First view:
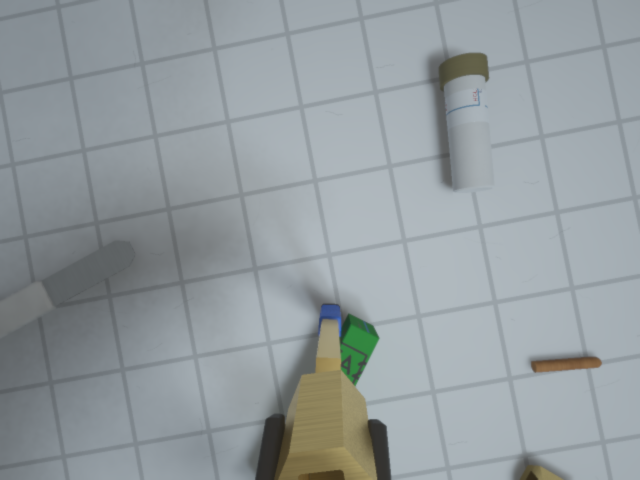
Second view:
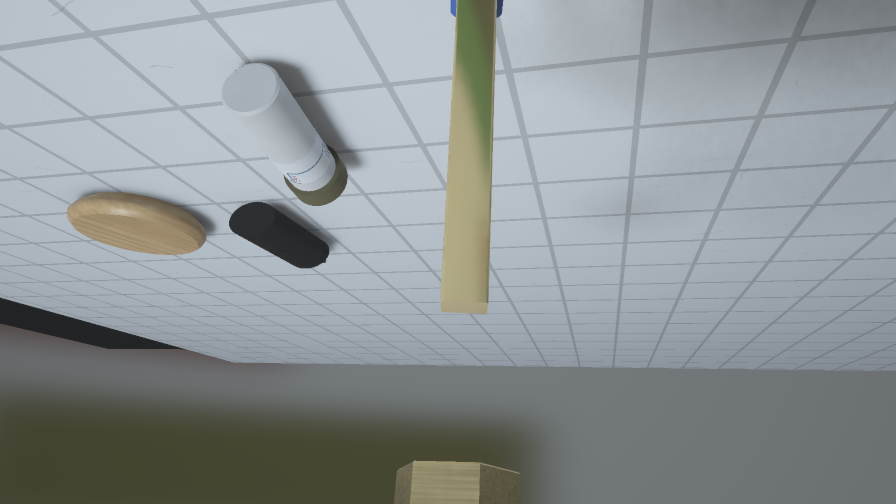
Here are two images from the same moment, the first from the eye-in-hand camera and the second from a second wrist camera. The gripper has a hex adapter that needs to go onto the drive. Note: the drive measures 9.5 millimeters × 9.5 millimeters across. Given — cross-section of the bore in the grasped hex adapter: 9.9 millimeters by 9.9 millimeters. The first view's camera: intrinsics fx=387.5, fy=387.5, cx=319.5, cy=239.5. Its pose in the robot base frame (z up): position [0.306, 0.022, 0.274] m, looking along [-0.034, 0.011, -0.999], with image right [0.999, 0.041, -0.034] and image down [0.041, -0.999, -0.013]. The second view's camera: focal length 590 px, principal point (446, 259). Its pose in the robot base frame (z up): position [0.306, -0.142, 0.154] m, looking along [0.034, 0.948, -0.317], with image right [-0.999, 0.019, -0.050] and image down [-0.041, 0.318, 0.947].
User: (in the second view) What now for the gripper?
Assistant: Swing the hex adapter's back end 9° away from the camera, pivoting on its leading end. Turn it 11° clockwise, as seen from its back end. Then push it straight on.
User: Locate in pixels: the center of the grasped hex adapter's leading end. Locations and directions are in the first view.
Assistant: (326, 403)
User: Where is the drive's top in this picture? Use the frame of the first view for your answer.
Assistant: (328, 370)
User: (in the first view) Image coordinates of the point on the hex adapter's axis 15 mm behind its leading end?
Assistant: (325, 435)
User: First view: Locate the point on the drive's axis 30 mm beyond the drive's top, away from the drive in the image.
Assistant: (326, 401)
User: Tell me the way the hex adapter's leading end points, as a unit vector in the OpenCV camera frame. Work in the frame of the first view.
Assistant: [0.04, -0.15, 0.99]
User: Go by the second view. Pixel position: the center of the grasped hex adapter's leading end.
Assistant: (457, 470)
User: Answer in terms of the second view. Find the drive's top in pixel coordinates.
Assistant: (464, 307)
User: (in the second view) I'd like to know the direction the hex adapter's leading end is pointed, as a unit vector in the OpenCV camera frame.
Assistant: [0.06, -0.88, 0.47]
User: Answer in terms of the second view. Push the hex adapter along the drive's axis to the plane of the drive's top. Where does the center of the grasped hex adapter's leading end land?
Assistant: (464, 307)
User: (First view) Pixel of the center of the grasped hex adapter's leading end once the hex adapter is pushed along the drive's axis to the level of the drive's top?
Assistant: (328, 369)
